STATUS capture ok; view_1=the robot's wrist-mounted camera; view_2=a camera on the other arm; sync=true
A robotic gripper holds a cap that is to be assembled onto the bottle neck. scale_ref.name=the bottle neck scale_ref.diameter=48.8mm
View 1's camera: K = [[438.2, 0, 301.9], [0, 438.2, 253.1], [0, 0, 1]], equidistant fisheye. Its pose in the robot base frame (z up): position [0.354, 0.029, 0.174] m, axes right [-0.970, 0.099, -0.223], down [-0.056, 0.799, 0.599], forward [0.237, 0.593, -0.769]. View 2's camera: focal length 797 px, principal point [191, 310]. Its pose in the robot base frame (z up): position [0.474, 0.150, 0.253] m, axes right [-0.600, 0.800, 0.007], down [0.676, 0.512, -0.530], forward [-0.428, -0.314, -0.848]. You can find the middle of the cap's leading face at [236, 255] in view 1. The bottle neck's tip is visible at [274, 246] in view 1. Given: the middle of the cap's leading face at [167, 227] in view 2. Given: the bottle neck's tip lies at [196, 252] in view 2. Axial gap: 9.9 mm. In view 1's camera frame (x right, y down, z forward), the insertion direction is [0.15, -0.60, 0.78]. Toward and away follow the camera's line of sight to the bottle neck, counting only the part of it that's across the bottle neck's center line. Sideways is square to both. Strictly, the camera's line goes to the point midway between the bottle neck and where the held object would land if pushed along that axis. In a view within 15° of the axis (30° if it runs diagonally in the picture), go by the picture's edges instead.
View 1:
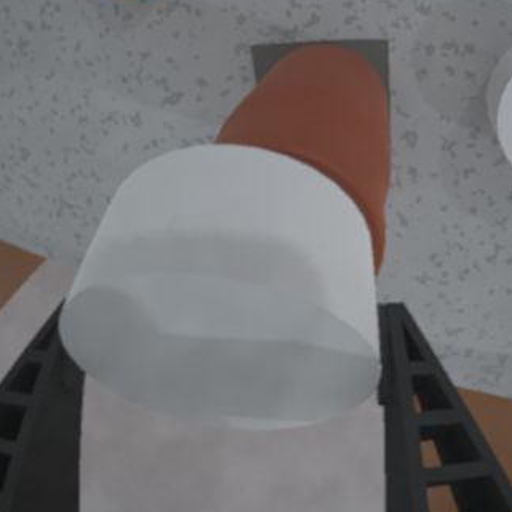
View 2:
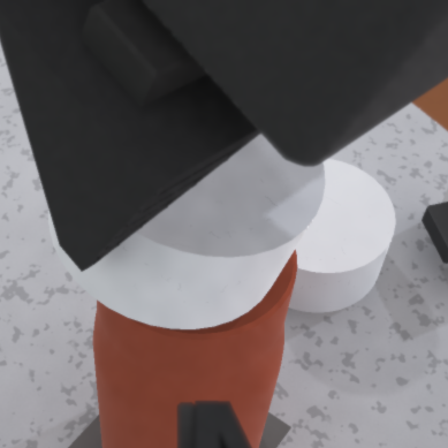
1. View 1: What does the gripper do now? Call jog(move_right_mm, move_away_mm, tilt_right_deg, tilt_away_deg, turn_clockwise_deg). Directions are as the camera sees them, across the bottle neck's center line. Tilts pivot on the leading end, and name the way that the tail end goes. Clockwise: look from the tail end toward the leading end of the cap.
jog(6.8, 2.1, -10, -8, 0)
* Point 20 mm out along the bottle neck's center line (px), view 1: [252, 309]
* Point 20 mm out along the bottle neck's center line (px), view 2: [201, 193]
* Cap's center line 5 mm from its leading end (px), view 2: [173, 213]
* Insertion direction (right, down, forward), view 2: [-0.05, 0.58, 0.81]
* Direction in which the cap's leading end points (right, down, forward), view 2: [-0.26, 0.52, 0.81]
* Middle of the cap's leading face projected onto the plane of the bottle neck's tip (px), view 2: [166, 255]
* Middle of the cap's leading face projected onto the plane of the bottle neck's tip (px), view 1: [248, 228]
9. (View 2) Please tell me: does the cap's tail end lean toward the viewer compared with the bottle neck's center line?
Yes
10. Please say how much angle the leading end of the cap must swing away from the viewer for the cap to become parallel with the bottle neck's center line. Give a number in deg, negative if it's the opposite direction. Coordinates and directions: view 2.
-2
